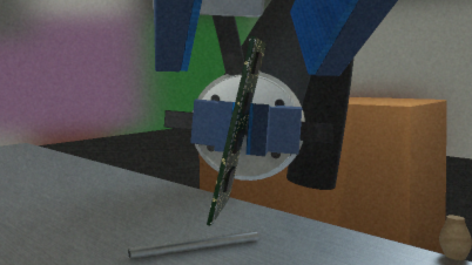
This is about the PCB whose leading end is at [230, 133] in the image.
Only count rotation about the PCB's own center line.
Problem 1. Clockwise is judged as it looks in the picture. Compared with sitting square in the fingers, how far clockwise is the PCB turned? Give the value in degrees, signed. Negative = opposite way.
9
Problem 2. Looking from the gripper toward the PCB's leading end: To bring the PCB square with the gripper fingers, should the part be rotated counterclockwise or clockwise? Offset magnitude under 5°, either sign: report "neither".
Clockwise
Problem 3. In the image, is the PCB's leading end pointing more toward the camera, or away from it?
Toward
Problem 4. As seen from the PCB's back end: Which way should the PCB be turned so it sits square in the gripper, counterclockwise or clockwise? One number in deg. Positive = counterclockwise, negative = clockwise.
-9
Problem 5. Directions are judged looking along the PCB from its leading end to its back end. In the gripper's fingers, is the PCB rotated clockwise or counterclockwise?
Clockwise
